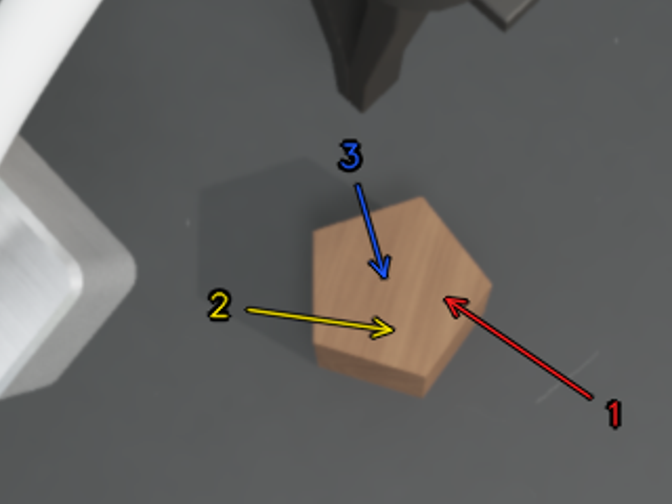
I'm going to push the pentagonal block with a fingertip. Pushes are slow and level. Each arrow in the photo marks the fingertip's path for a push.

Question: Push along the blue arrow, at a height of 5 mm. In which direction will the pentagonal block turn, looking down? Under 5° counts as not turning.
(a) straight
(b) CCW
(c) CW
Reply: a
